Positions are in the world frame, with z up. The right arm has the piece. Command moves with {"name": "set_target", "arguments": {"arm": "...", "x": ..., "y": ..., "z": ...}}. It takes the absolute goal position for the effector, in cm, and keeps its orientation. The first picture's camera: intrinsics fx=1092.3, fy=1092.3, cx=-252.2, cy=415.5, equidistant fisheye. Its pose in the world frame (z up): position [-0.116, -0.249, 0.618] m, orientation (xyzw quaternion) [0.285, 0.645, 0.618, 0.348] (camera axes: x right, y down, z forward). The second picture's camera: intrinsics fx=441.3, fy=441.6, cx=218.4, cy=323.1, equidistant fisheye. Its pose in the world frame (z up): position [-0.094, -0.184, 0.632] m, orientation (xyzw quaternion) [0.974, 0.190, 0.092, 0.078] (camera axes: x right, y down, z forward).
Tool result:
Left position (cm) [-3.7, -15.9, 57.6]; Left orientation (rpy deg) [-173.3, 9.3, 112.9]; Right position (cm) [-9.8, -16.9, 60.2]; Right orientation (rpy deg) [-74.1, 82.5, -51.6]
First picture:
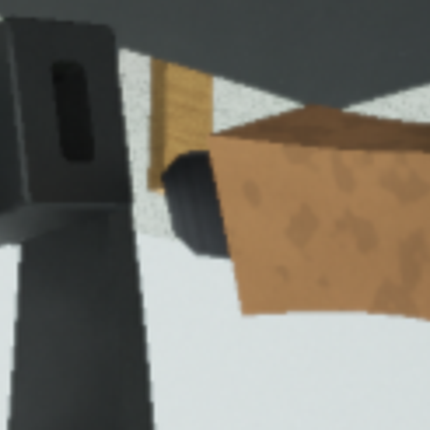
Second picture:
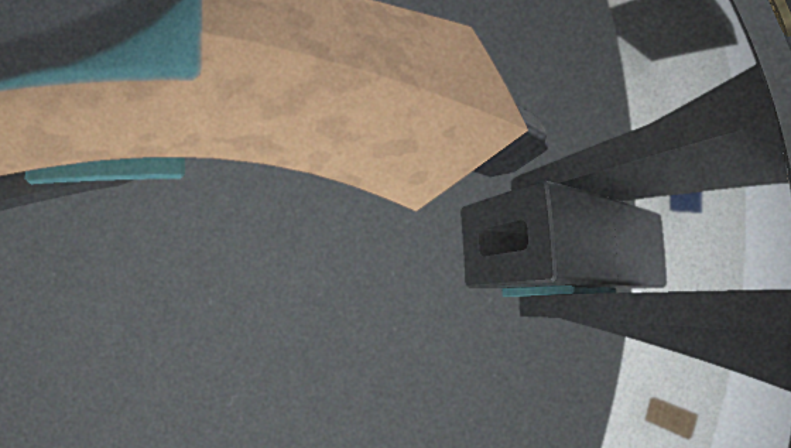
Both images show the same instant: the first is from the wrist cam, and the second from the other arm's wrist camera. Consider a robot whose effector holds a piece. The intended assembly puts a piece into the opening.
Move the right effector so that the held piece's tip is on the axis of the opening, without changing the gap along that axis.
{"name": "set_target", "arguments": {"arm": "right", "x": -9.4, "y": -17.9, "z": 59.4}}
